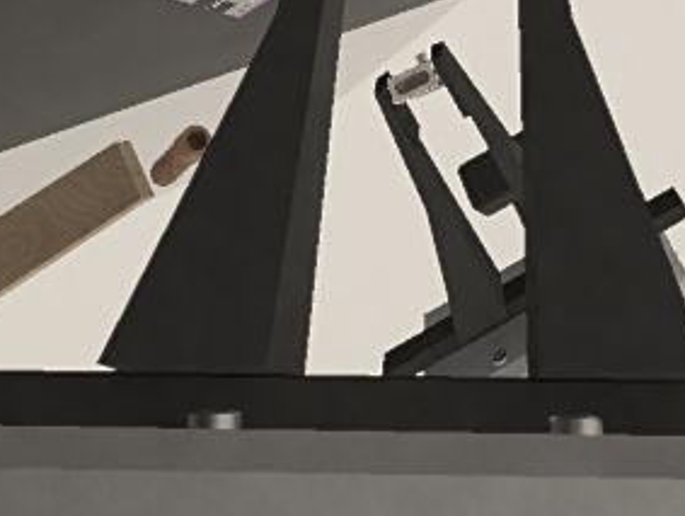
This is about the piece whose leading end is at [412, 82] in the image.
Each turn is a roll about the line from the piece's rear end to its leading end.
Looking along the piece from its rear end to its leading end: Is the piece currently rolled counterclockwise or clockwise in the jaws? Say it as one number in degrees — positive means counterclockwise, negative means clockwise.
5

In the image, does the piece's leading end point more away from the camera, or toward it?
Toward
